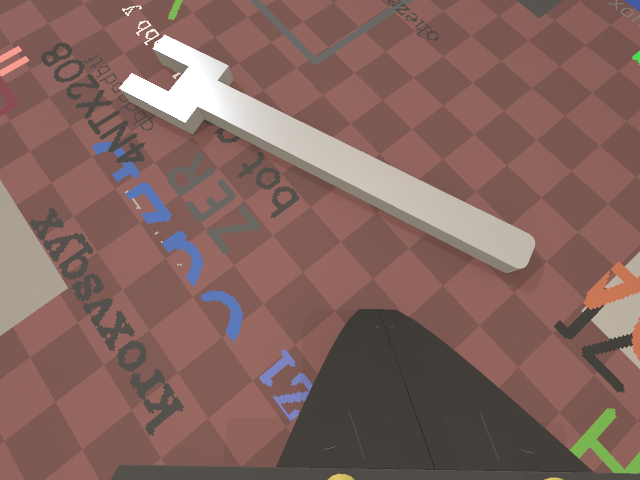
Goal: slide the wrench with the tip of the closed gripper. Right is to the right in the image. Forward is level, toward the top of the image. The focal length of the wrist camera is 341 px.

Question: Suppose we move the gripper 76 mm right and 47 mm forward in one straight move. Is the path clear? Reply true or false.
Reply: false

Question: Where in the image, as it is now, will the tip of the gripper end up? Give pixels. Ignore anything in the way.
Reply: (560, 198)

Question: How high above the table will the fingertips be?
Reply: 4 mm

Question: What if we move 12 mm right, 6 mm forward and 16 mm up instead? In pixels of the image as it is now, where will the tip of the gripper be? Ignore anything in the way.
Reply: (421, 295)

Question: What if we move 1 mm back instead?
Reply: (376, 320)

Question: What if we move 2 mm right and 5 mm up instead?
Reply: (384, 315)

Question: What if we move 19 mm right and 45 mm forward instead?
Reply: (418, 202)
